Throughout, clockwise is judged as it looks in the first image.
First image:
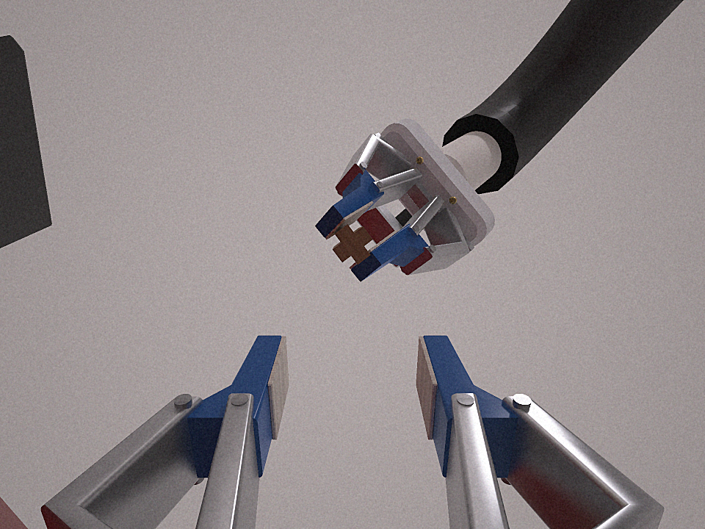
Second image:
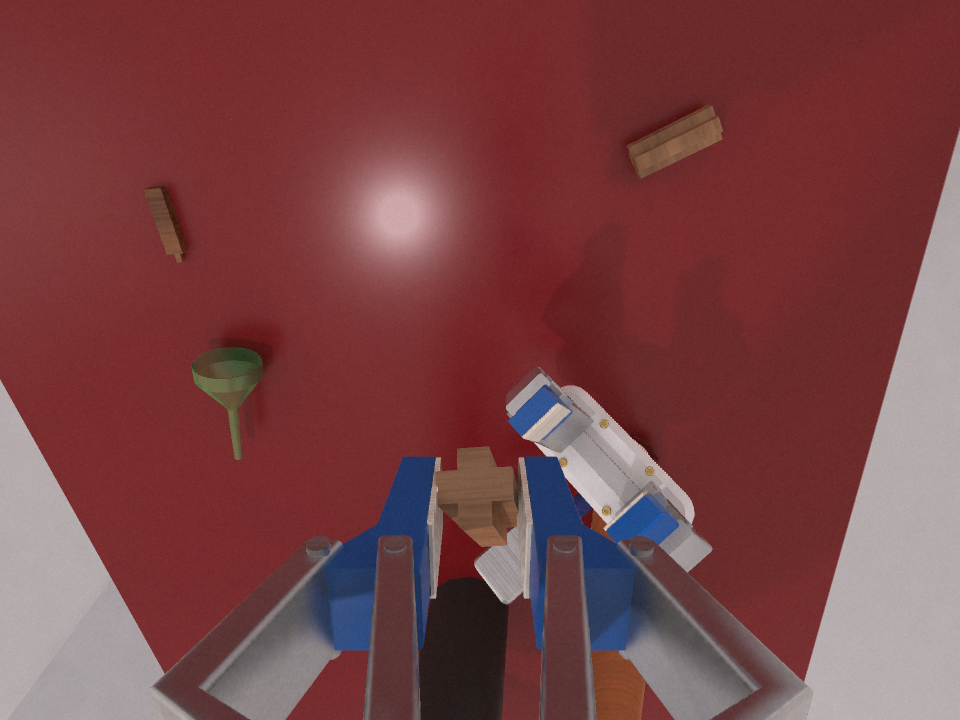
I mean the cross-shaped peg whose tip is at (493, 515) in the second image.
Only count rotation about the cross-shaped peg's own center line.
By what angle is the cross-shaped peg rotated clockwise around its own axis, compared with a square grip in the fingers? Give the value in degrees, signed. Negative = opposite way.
2.3
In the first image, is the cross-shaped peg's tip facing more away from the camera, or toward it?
Toward
